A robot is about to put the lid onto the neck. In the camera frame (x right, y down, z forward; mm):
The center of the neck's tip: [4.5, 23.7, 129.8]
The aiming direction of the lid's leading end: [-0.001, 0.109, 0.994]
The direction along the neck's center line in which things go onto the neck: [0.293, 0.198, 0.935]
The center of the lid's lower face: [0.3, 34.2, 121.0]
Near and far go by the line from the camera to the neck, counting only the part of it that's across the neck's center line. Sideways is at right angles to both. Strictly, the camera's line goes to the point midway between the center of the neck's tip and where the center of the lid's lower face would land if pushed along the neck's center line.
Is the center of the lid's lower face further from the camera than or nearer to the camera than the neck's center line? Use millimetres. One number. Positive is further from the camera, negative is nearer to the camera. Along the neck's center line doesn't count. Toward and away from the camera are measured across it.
3
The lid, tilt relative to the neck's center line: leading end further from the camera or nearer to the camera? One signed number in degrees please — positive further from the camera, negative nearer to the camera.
17
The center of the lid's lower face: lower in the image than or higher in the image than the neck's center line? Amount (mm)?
Lower, 12 mm
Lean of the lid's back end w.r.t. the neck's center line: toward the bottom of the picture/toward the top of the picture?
Down
